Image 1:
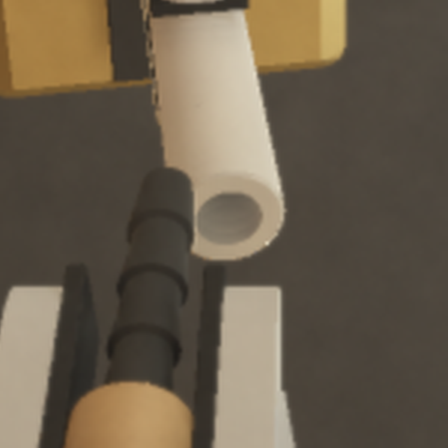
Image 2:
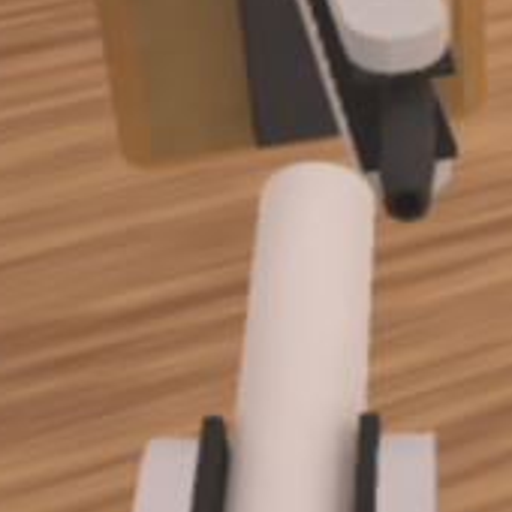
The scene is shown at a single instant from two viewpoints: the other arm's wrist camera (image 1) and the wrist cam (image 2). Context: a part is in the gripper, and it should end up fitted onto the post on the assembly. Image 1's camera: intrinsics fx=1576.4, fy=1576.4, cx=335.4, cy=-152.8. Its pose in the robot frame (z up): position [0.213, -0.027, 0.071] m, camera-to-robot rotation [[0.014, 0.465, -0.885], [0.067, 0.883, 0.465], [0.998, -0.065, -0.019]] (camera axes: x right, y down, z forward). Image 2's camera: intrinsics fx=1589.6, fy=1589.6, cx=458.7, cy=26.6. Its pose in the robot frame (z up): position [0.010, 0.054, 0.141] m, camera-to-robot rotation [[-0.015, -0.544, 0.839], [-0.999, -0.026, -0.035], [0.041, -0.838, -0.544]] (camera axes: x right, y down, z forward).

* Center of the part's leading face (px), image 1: [229, 218]
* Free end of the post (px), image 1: [167, 186]
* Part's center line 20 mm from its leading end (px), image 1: [206, 79]
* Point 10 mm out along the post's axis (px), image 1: [178, 108]
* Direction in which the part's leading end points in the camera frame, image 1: [0.17, 0.45, -0.88]
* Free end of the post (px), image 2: [406, 204]
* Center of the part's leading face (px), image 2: [318, 198]
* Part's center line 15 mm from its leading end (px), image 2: [306, 347]
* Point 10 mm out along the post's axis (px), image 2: [404, 281]
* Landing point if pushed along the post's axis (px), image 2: [321, 166]
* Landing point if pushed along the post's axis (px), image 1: [225, 255]
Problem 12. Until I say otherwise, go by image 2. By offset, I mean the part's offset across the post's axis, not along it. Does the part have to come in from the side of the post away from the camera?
No
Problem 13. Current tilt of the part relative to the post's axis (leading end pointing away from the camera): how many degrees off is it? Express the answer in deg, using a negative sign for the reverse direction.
-10
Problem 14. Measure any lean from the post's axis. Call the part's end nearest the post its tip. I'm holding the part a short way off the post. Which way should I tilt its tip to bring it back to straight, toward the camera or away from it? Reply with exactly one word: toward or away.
away
